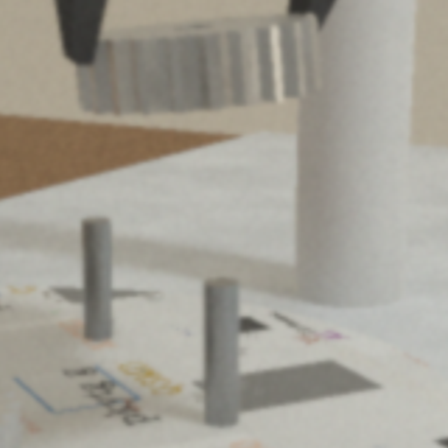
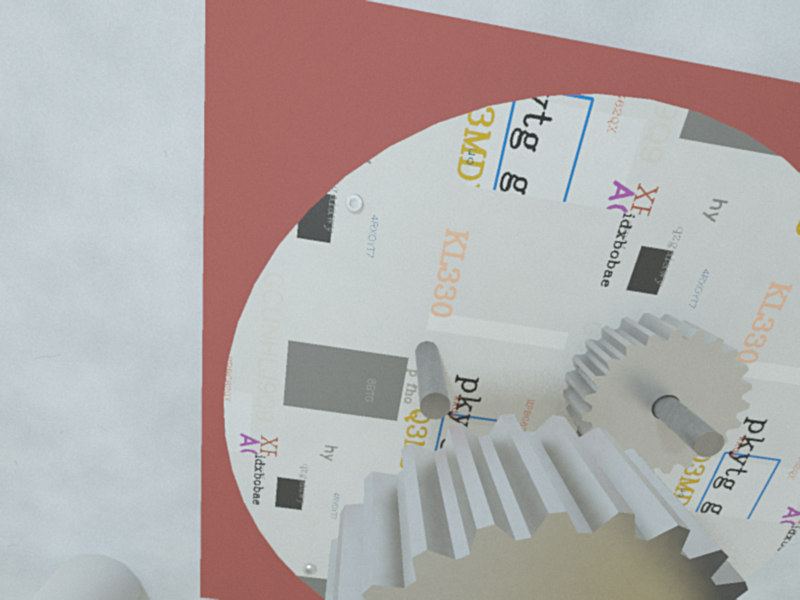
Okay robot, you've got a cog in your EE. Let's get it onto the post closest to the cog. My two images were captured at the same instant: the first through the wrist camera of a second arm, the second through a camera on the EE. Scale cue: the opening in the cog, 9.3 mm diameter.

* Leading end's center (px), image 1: (200, 97)
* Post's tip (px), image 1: (221, 282)
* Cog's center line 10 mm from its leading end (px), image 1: (196, 52)
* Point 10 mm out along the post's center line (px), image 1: (221, 240)
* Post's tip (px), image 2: (435, 406)
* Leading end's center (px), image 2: (498, 552)
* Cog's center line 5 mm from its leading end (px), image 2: (508, 583)
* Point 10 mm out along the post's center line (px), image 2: (438, 428)
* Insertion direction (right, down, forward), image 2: [0.00, -0.30, 0.95]
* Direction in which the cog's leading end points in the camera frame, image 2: [-0.07, -0.36, 0.93]
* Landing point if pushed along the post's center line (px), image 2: (459, 402)
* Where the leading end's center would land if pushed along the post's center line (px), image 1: (201, 287)
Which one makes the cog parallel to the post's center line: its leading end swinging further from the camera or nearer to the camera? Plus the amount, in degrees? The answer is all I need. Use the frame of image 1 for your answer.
1° further
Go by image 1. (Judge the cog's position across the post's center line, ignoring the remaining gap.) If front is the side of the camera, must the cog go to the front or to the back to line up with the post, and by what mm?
To the back, 4.7 mm.
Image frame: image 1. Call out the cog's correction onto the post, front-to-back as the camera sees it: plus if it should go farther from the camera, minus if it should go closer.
+4.7 mm
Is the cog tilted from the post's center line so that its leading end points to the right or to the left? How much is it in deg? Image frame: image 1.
5° right
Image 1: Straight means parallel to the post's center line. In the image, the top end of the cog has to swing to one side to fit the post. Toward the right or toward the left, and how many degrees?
Toward the right, 5°
